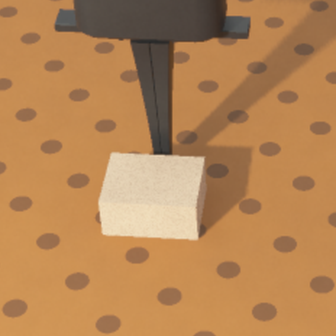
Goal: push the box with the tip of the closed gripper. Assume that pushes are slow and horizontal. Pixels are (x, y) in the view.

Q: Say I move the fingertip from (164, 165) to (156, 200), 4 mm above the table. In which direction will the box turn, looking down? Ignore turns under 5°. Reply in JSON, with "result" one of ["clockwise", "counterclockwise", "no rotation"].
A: {"result": "no rotation"}
